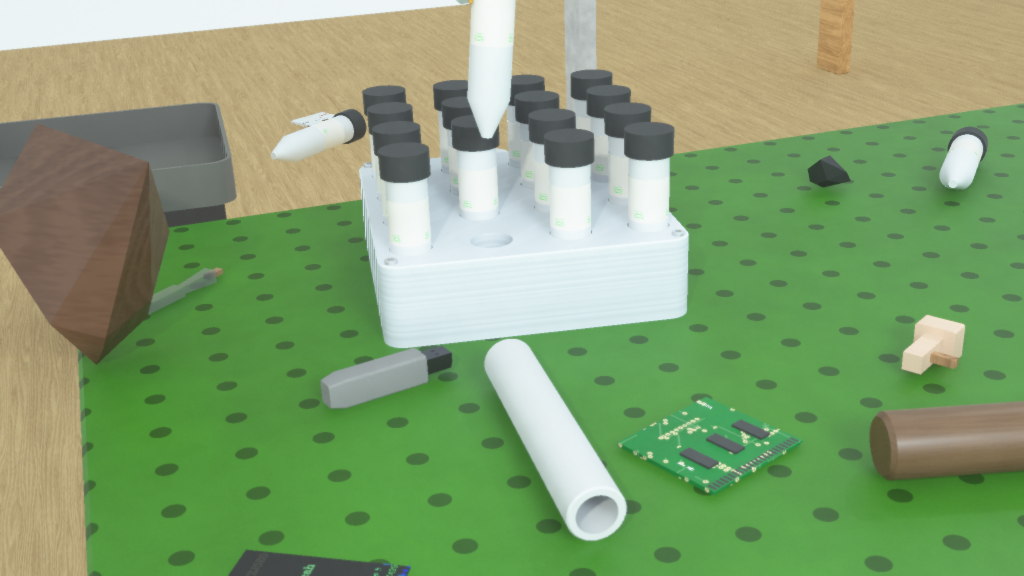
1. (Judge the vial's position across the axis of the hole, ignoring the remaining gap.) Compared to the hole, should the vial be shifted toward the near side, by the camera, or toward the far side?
Toward the near side, 4 mm.
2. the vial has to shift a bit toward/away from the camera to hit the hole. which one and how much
toward, 4 mm
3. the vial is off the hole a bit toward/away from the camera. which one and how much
away, 4 mm
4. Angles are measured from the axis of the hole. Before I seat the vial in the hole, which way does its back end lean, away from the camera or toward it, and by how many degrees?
Away from the camera, by 4 degrees.
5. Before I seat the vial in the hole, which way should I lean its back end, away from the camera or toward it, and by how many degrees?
Toward the camera, by 4 degrees.
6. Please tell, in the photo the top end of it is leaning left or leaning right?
right
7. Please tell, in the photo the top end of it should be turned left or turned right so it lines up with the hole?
left
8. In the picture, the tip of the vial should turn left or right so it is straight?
right
